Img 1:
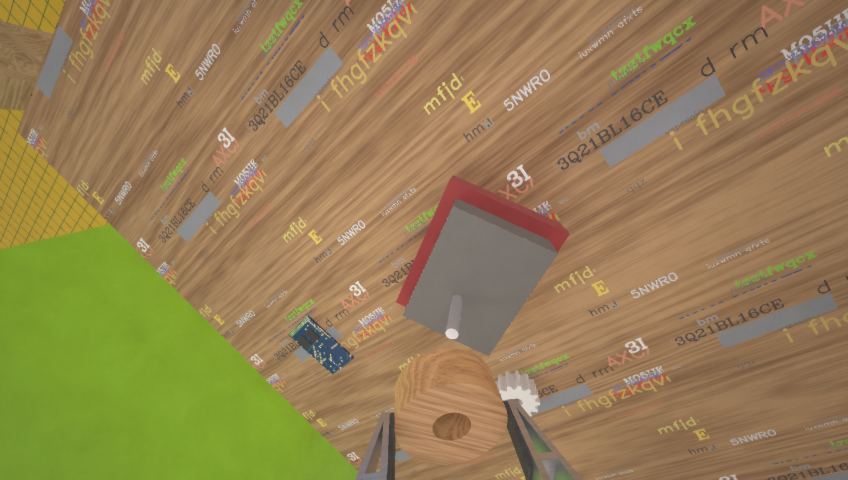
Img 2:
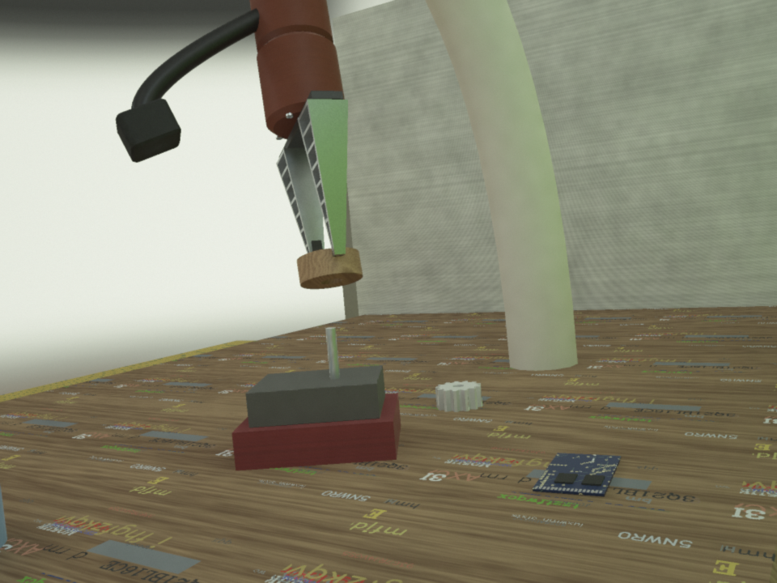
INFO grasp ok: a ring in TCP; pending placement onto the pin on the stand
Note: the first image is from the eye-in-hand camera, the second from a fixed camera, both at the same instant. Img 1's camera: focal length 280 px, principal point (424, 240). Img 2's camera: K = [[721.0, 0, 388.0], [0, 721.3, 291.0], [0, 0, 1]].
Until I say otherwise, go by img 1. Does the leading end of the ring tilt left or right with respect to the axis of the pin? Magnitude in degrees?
Left, 16 degrees

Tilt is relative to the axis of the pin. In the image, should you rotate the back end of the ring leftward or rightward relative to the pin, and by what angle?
Leftward, 16°

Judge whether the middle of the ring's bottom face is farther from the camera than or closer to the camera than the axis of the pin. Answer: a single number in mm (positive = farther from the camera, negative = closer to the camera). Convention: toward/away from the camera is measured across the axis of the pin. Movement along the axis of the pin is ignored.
3.8

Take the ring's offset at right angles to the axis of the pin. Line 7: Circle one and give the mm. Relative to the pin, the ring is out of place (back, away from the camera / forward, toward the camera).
Back, away from the camera, 3.8 mm

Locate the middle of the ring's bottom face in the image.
(444, 387)

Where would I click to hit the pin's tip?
(451, 333)

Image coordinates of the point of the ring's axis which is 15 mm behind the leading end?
(450, 421)

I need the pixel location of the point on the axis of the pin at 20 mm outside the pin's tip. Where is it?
(447, 362)

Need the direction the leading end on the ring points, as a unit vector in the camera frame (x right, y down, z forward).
[-0.08, -0.35, 0.93]

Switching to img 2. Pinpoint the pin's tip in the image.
(330, 328)

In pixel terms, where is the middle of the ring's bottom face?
(331, 281)

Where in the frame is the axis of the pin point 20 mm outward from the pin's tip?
(327, 298)

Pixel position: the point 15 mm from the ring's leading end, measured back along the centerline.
(328, 259)

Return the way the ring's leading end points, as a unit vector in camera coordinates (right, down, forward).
[0.17, 0.97, -0.19]

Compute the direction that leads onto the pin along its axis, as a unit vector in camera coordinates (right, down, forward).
[0.09, 0.99, 0.07]

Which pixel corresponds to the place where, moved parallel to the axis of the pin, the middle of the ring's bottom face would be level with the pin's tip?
(336, 327)

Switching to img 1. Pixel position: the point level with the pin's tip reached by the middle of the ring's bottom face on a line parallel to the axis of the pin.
(451, 339)

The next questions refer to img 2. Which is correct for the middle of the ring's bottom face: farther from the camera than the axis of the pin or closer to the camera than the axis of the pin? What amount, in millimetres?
Farther, 1.1 mm

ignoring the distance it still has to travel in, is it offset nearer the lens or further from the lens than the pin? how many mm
further from the lens, 1.1 mm
